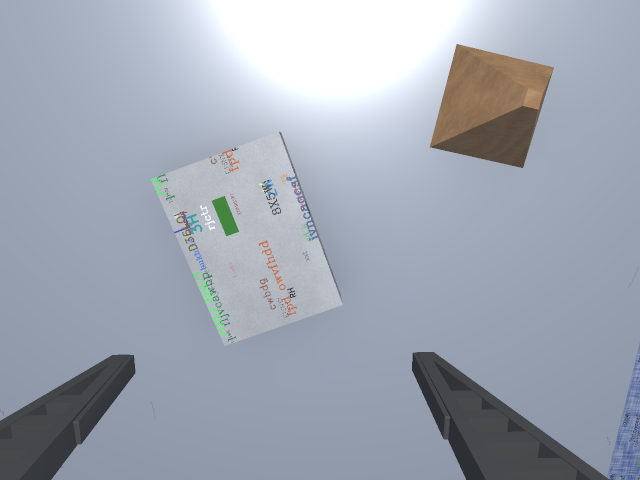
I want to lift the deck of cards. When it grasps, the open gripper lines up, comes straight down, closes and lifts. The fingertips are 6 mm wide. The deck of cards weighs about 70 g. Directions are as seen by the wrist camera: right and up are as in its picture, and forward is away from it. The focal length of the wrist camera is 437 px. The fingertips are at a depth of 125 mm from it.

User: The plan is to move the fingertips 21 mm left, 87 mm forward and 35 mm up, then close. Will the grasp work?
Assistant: Yes
